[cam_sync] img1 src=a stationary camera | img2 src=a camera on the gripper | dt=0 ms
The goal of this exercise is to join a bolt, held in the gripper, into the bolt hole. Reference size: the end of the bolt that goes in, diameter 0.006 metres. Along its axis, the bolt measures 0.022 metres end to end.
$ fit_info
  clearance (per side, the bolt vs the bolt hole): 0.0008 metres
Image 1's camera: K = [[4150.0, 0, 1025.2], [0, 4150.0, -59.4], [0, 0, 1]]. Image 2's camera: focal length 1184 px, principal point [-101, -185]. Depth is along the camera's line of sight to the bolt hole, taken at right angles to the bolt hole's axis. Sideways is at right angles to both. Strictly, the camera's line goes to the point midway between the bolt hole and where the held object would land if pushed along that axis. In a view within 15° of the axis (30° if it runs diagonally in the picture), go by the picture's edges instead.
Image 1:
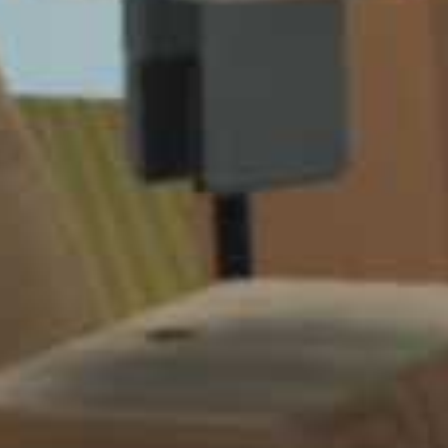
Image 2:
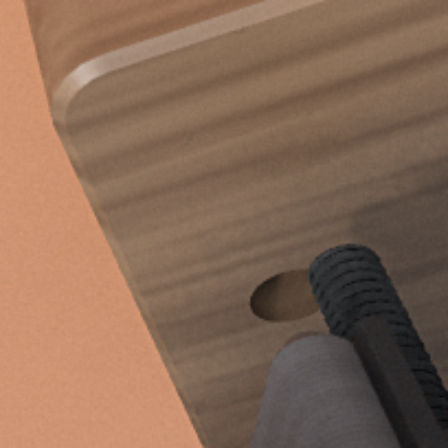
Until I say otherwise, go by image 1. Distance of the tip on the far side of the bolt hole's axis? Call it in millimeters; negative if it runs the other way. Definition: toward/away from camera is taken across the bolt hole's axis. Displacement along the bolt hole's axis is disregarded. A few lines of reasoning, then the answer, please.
Image 1: tip at [234, 278], bolt hole at [170, 333]
Image 2: tip at [342, 267], bolt hole at [291, 296]
Let g be the gap along the axis, d the offset away from image 1's camera, and s the offset to the right in image 1
s ≈ 9.7 mm
In image 1 it looks 7.0 mm out along the axis: 0.98 g + 0.22 d = 7.0
In image 2 it looks -0.8 mm out along the axis: 0.85 g - 0.44 d - 0.29 s = -0.8
Solving: g = 5.7 mm, d = 6.4 mm
Answer: +6.4

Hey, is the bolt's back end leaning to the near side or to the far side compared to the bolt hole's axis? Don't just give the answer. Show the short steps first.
If it were straight, the bolt would be seen about 78° from end-on
It's seen about 81° from end-on
Its back end leans 81 - 78 = 3° to the far side, so its tip points to the near side
Answer: far side

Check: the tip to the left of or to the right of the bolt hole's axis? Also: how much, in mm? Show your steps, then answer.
Tip at [234, 278], bolt hole at [170, 333]
Gap along the axis ≈ 5.7 mm
Pushed straight in, it lands at [238, 317]
Its miss has a component of 68.5 px right
Scale that way ≈ 7.04 px/mm
Offset = 68.5 / 7.04 = 9.7 mm
Answer: right, 9.7 mm

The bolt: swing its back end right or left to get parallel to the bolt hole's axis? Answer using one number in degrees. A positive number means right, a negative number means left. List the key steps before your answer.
Tip at [234, 278]
10 mm back along its center line: [231, 210]
If it were straight, that would be at [228, 211]
The difference has a component of 2.8 px right
At about 7.0 px/mm, that's 2.8 / 7.0 = 0.4 mm
Its back end leans asin(0.4 / 10) = 2° that way, so its tip points left
Answer: -2
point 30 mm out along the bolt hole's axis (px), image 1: [152, 129]
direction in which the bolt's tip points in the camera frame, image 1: [0.03, 1.00, 0.09]
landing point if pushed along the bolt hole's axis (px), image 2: [316, 209]

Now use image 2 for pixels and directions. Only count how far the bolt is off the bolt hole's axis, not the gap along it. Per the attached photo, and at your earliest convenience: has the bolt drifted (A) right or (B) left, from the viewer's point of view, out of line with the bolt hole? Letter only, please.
A
